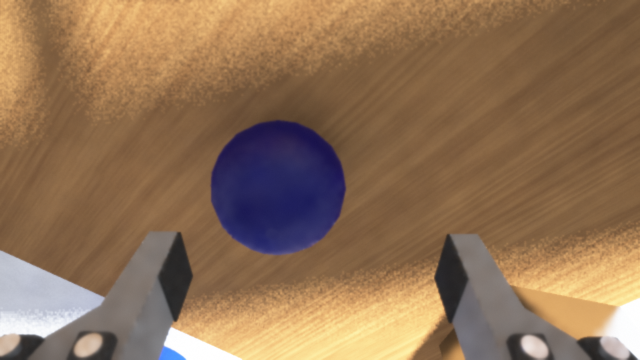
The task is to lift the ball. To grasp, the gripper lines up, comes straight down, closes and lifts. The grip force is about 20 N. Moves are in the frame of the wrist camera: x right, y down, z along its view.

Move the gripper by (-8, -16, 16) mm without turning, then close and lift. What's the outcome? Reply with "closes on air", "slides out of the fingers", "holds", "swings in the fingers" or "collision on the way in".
holds

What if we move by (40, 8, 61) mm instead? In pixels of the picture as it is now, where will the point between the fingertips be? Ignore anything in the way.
(406, 245)

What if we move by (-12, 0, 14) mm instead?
(277, 246)

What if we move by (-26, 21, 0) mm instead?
(220, 331)

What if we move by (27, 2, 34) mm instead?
(388, 242)

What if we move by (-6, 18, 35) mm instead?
(299, 284)

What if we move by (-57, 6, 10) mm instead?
(129, 268)
